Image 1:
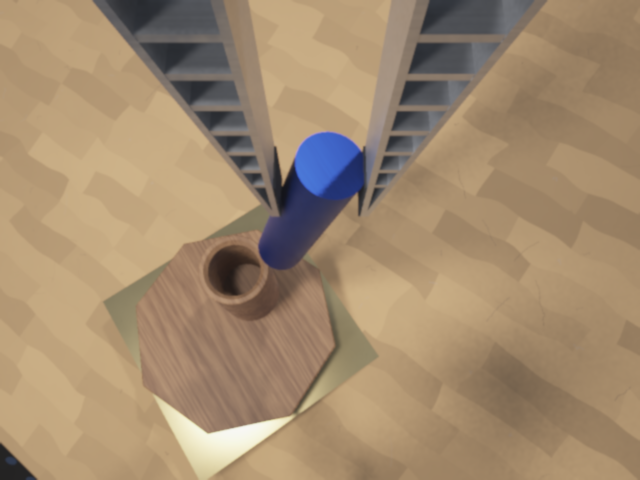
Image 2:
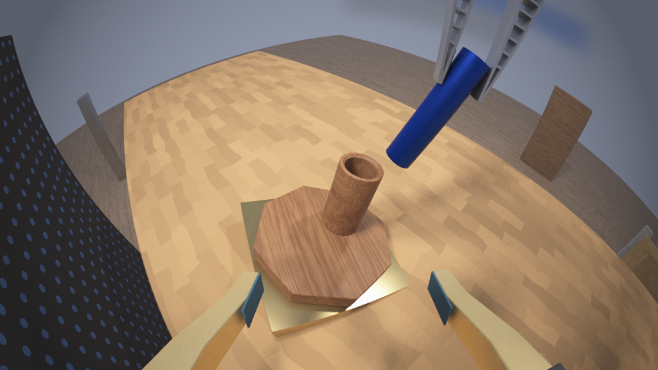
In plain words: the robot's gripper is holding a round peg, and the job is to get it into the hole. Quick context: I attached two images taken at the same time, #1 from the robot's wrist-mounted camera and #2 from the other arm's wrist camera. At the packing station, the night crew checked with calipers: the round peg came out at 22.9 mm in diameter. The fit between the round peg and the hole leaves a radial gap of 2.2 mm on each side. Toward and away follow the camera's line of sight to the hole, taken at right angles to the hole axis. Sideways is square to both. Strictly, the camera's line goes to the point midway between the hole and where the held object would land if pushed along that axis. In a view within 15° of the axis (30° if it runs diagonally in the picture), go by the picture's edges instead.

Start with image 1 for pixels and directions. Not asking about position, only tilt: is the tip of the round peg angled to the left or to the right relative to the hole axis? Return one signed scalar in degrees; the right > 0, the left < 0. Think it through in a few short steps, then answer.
Tip at (281, 247)
50 mm back along its center line: (301, 214)
If it were straight, that would be at (271, 213)
The difference has a component of 25.9 px to the right
At about 2.51 px/mm, that's 25.9 / 2.51 = 10.3 mm
Its rear end leans asin(10.3 / 50) = 12° that way, so its tip points to the left
Answer: -12

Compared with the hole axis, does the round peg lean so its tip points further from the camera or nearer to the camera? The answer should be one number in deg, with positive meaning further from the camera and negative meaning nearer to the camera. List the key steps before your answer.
Tip at (281, 247)
50 mm back along its center line: (301, 214)
If it were straight, that would be at (271, 213)
The difference has a component of 13.1 px nearer to the camera
At about 2.38 px/mm, that's 13.1 / 2.38 = 5.5 mm
Its rear end leans asin(5.5 / 50) = 6° that way, so its tip points further from the camera
Answer: 6
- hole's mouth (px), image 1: (233, 269)
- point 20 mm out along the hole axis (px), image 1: (226, 259)
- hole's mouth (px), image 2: (362, 165)
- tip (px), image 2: (397, 158)
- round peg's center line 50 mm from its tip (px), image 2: (437, 109)
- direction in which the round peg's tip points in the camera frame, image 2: [-0.44, 0.64, 0.63]
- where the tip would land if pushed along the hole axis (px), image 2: (392, 169)
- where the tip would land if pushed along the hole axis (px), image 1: (283, 253)
